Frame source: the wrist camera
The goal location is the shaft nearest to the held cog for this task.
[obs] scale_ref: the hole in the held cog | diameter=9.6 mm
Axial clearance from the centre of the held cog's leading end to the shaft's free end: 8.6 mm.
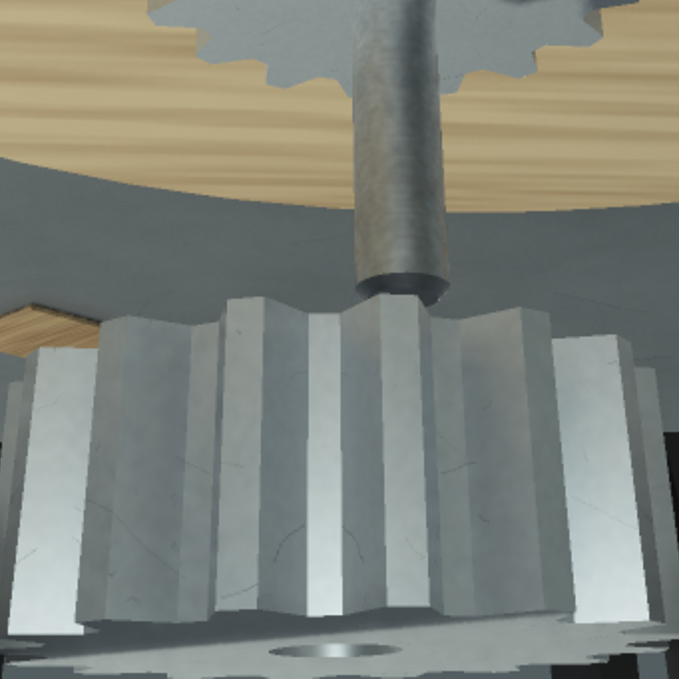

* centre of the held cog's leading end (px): (334, 396)
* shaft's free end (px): (402, 299)
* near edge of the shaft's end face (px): (403, 287)
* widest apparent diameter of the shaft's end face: 72 px
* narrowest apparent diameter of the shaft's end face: 23 px
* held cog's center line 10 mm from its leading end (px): (335, 533)
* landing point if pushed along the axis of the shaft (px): (334, 288)

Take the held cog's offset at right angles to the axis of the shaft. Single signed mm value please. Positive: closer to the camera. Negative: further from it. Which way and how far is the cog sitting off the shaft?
3.1

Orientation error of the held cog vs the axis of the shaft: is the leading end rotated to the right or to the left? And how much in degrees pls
0.0 degrees

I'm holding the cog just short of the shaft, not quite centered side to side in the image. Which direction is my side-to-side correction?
Rightward.

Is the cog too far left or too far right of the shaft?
left
